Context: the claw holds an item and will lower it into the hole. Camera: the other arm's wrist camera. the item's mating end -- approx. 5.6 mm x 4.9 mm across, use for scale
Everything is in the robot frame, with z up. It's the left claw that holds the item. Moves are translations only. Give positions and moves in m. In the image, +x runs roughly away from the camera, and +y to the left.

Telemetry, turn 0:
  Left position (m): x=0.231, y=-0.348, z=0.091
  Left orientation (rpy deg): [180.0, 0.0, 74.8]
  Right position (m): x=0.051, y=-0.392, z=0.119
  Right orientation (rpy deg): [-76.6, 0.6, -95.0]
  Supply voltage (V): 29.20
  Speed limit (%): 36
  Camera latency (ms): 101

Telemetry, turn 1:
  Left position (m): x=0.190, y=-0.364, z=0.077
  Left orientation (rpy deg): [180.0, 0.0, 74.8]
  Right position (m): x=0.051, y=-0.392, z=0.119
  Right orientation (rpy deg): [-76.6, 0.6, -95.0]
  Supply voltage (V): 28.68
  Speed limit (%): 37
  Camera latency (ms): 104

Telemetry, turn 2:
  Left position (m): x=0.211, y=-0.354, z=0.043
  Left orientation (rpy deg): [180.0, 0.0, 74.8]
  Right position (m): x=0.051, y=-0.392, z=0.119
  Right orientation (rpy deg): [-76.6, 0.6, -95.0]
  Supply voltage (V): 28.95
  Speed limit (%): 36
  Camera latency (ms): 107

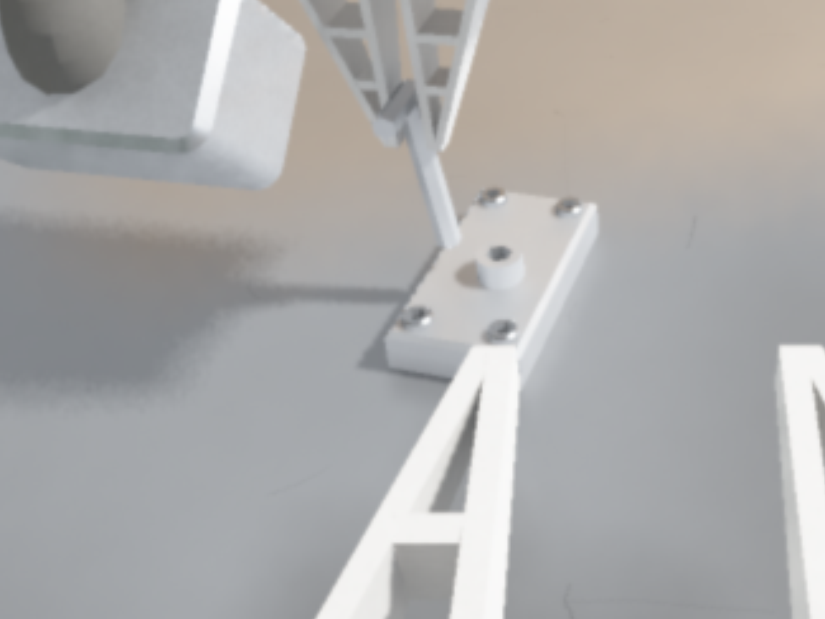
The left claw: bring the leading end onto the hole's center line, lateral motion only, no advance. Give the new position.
x=0.206, y=-0.365, z=0.043
